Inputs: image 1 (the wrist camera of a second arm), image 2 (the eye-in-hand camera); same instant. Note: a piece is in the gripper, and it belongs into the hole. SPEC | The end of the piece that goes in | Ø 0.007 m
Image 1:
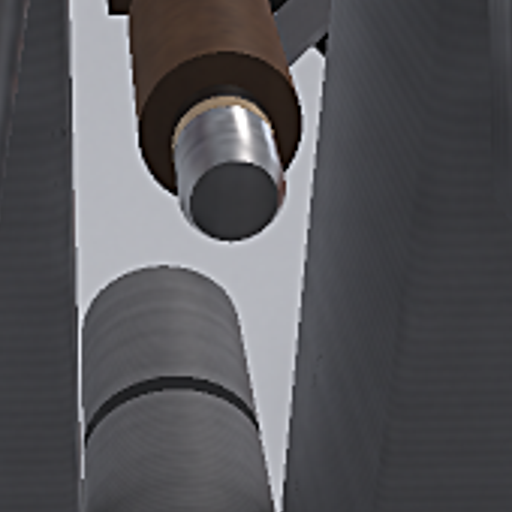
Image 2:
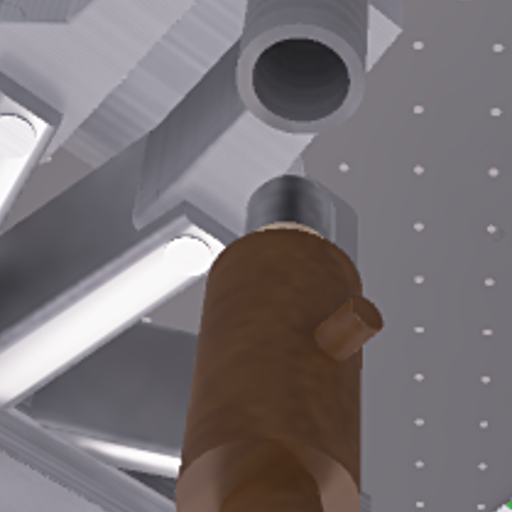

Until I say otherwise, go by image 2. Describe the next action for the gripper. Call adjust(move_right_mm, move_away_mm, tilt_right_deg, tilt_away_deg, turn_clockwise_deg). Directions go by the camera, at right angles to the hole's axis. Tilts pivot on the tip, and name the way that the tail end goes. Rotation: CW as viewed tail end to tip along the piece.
adjust(-0.2, -8.1, -1, 0, 0)
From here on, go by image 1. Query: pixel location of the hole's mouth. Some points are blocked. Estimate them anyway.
[160, 334]
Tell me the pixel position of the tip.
[234, 202]
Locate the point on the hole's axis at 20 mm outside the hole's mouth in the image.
[146, 189]
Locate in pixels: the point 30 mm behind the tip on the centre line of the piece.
[200, 33]
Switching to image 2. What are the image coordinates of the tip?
[291, 204]
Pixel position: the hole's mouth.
[300, 80]
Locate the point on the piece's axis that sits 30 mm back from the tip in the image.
[270, 477]
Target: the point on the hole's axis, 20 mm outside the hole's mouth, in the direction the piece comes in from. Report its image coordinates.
[285, 237]
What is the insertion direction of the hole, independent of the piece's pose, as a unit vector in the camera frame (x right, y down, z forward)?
[-0.01, -0.65, 0.76]
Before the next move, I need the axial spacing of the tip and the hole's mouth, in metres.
0.0053 m
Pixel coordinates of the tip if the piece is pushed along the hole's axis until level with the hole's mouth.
[295, 165]
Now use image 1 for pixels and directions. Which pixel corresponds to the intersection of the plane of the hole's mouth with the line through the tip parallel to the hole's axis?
[242, 243]
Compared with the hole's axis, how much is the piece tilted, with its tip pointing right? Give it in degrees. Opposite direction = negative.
0
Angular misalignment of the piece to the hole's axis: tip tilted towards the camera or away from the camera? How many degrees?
towards, 1°
